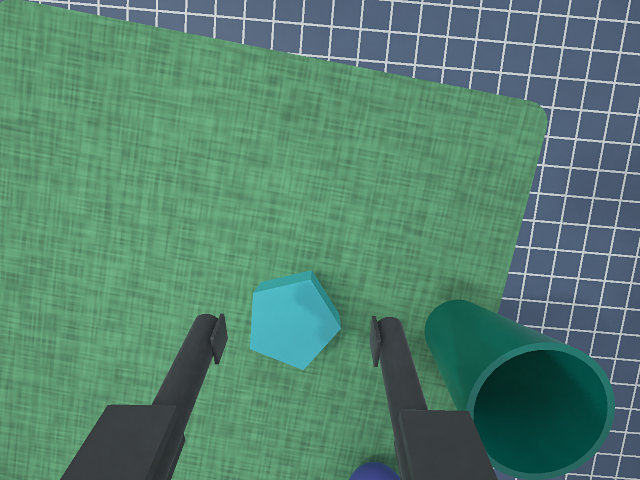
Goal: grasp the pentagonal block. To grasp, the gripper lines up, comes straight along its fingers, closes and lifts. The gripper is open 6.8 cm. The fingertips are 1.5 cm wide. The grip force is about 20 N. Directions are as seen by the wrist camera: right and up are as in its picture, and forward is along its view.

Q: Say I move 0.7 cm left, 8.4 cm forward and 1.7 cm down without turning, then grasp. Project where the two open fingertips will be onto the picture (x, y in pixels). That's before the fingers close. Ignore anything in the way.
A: (249, 320) and (343, 322)

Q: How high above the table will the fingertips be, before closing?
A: 1.9 cm

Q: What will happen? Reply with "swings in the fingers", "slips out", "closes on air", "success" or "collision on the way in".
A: success
